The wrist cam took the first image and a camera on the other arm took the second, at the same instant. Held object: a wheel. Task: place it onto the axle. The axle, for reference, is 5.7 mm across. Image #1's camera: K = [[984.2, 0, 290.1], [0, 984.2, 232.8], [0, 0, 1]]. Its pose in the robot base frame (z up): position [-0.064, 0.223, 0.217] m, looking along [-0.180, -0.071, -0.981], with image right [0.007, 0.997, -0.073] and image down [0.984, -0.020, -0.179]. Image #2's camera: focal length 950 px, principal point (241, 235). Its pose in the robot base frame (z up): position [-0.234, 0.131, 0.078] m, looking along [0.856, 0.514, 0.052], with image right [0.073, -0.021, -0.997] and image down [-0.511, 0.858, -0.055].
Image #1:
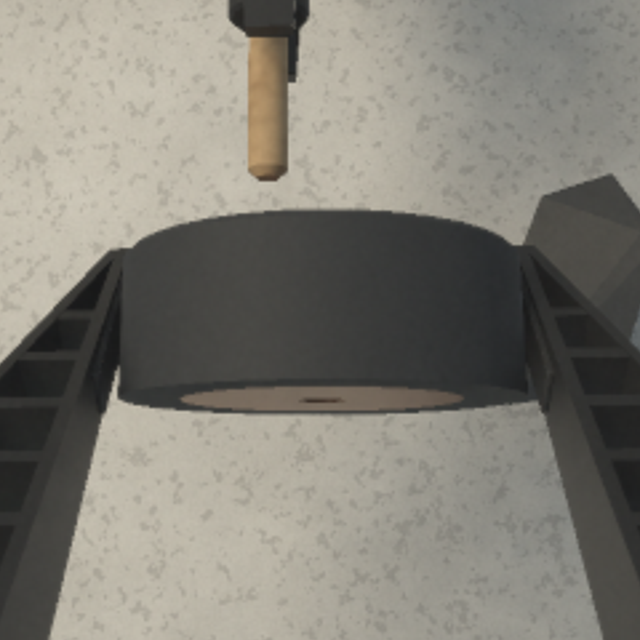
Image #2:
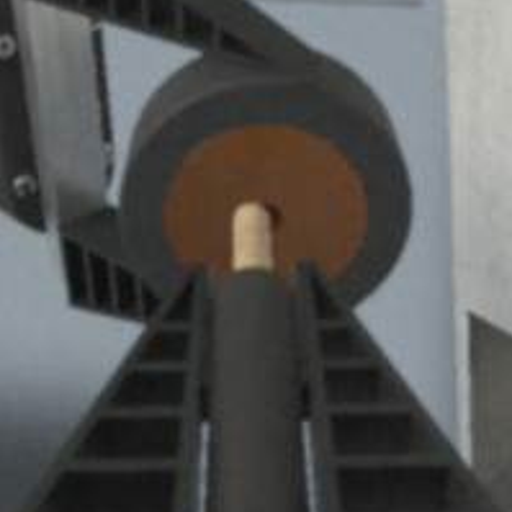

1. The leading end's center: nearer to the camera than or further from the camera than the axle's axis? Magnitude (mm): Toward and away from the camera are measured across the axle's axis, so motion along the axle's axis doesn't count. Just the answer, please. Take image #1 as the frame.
Further, 2.3 mm
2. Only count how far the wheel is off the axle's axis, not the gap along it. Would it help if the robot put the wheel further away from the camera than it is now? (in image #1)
No
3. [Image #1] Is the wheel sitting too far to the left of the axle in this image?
No
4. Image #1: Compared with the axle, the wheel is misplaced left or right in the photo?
Right
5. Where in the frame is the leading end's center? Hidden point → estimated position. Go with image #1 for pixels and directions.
(320, 260)
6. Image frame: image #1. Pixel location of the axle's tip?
(267, 178)
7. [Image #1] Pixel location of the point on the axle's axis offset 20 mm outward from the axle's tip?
(267, 320)
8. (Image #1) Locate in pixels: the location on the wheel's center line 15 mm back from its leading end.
(321, 369)
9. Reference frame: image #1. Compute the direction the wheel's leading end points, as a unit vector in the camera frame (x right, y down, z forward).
[0.00, -0.97, 0.25]
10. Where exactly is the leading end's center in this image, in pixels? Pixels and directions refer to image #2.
(265, 219)
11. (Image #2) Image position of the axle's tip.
(251, 215)
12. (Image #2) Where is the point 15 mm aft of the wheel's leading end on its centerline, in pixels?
(263, 180)
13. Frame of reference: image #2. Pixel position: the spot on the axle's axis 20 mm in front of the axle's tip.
(250, 162)
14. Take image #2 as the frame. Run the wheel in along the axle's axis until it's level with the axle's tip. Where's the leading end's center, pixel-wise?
(266, 251)
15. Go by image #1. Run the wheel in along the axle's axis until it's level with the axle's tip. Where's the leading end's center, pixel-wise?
(319, 183)
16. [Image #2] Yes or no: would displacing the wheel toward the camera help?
Yes
